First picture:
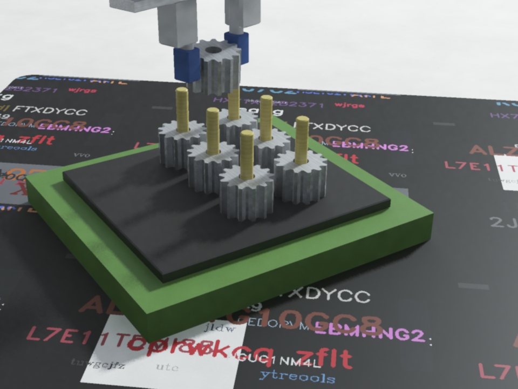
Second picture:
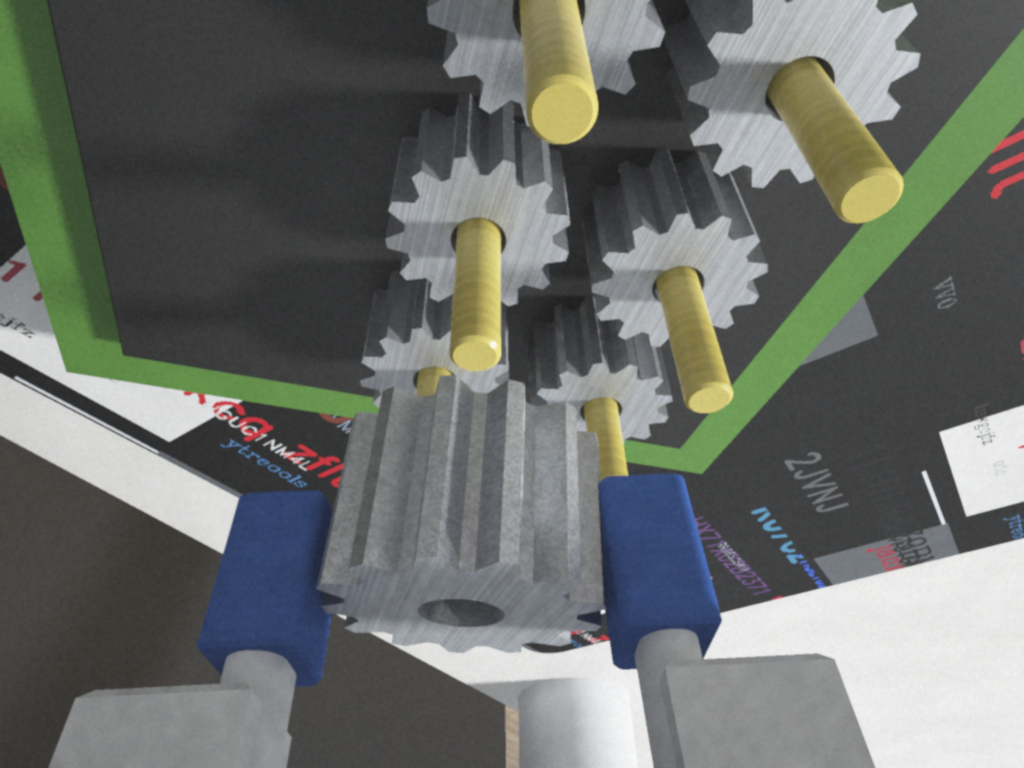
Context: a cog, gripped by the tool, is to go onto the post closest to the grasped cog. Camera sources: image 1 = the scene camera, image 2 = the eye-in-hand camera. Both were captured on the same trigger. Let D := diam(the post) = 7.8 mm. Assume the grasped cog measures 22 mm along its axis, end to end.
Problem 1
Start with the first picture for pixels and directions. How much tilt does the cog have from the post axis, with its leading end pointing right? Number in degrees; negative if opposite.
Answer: -1
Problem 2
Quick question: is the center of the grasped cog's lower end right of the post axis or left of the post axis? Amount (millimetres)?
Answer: right, 0.5 mm
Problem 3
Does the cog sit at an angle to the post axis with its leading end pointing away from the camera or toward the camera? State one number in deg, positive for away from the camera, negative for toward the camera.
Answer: 5
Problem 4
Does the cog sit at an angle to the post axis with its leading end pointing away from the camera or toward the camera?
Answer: away
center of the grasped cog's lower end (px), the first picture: (213, 83)
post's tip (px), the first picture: (212, 109)
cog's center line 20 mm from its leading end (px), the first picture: (213, 52)
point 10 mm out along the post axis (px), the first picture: (212, 94)
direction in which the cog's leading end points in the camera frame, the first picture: [-0.04, 0.83, 0.55]
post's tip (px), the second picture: (474, 356)
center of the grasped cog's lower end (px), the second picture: (474, 450)
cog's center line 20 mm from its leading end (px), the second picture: (462, 598)
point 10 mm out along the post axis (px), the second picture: (473, 408)
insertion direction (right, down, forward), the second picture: [-0.01, -0.75, 0.66]
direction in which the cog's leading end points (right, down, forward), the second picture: [0.04, -0.80, 0.60]
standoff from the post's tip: 16.9 mm
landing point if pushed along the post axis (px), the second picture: (477, 358)
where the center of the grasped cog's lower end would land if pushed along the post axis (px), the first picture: (213, 109)
